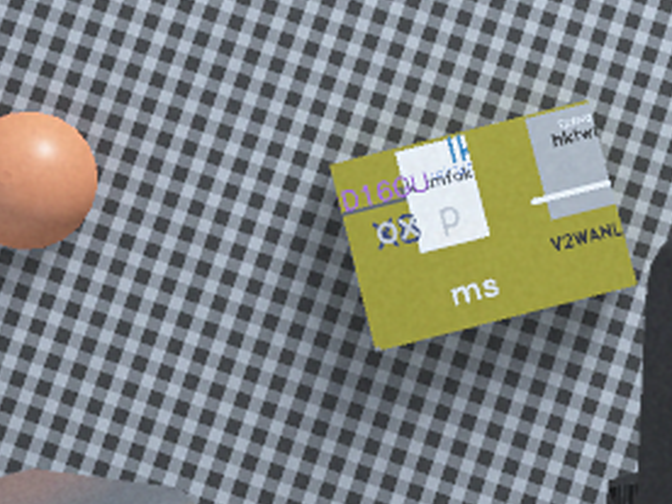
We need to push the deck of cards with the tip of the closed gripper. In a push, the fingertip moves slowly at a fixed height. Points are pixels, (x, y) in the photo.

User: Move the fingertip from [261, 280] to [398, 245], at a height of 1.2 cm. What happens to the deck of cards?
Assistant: It slides along with almost no turn.
